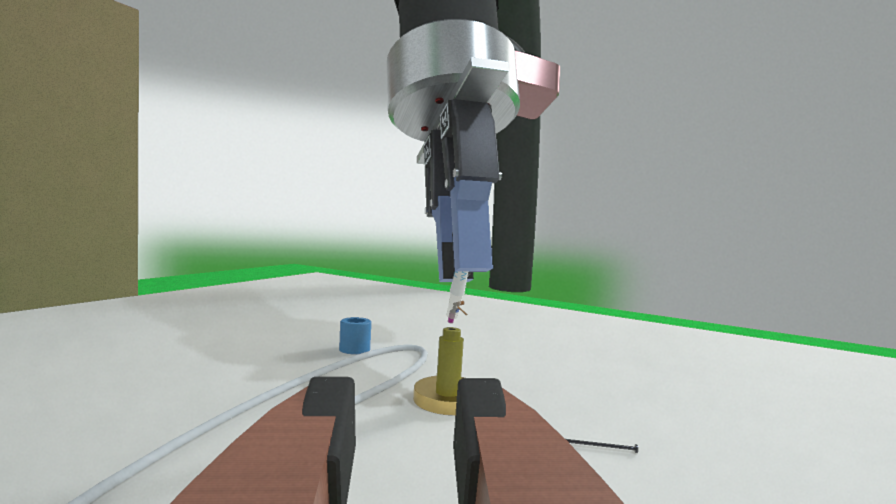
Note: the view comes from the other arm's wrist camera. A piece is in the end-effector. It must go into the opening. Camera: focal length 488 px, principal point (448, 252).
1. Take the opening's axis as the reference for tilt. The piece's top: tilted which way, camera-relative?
Toward the camera.
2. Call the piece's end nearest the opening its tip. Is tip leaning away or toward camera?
away
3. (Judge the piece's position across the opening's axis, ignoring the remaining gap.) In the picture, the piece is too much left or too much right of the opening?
Too much left
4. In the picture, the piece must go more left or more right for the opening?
More right
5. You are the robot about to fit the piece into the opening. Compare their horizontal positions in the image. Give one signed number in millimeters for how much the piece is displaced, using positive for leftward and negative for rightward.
+1.2 mm
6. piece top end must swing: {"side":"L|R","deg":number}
{"side":"L","deg":8}
